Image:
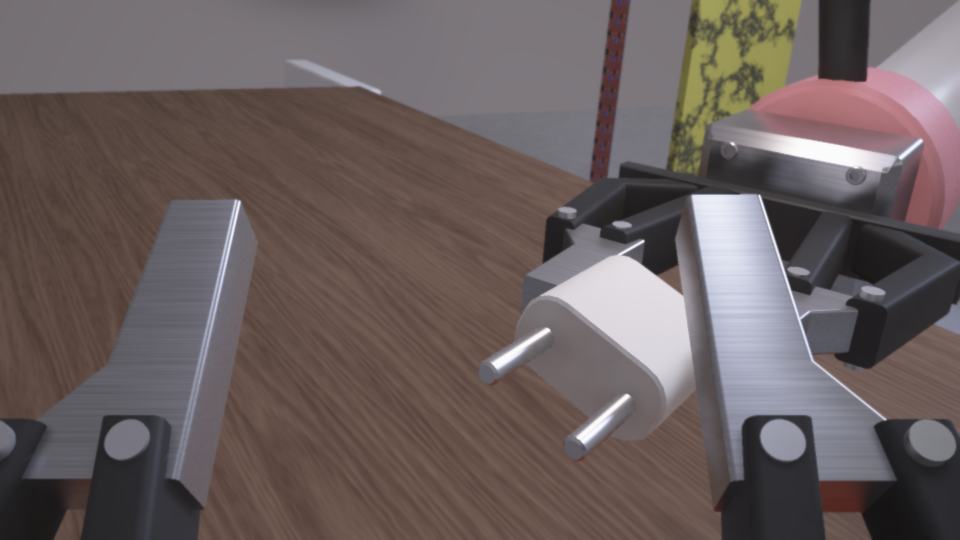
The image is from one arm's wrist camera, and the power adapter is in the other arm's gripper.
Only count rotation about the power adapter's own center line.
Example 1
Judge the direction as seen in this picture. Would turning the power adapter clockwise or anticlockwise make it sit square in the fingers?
Anticlockwise
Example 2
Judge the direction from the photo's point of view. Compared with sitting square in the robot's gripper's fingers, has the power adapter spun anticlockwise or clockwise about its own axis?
Clockwise
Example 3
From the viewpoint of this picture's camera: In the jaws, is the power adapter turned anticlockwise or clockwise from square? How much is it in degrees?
Clockwise, 22 degrees
